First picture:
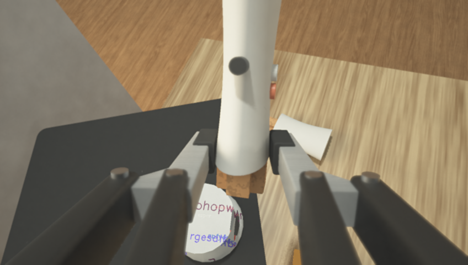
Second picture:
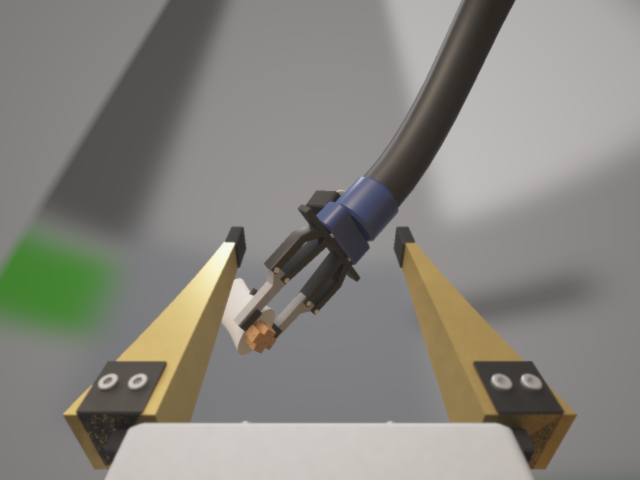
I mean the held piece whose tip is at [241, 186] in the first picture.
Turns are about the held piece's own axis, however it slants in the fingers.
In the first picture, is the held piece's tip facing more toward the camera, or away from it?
Away
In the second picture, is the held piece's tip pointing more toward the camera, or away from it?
Toward
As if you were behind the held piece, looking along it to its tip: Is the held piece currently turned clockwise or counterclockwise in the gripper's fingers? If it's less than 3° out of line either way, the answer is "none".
Clockwise
